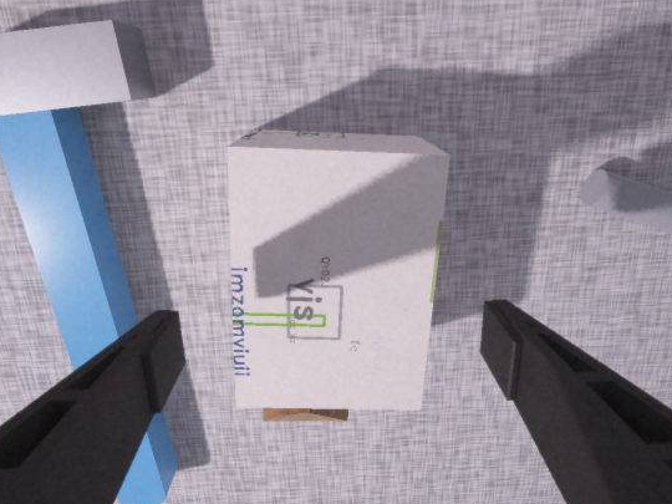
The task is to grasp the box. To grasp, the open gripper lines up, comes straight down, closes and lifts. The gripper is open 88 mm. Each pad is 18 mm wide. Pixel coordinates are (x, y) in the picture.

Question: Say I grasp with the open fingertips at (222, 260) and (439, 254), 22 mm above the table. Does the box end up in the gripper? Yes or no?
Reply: Yes
